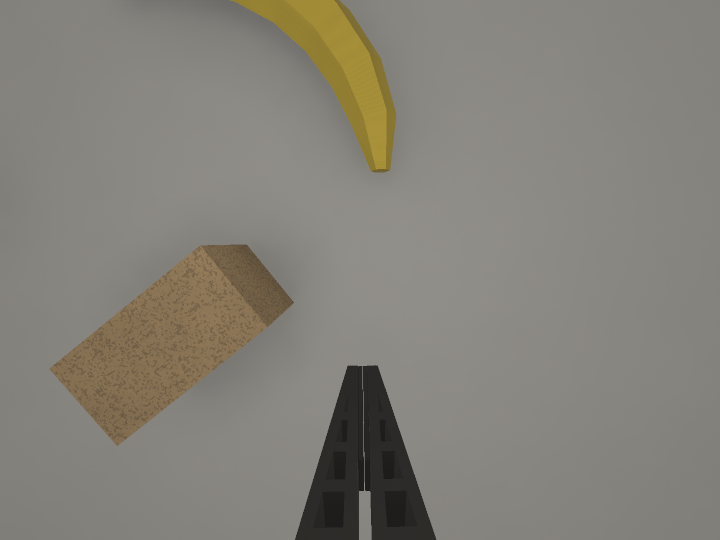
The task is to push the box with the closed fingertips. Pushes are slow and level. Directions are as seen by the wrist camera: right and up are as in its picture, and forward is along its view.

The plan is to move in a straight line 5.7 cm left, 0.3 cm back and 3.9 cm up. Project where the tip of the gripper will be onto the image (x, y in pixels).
(222, 286)

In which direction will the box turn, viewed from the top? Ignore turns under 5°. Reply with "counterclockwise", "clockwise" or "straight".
counterclockwise

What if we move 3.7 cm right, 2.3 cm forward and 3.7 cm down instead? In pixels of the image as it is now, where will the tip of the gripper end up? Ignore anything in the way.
(438, 441)

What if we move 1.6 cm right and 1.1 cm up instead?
(400, 353)

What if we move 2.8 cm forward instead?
(362, 362)

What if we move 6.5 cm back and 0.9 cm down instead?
(365, 503)

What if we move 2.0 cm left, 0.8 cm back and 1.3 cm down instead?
(312, 418)

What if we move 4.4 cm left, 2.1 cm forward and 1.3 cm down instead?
(269, 394)

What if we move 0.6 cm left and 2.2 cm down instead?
(349, 433)
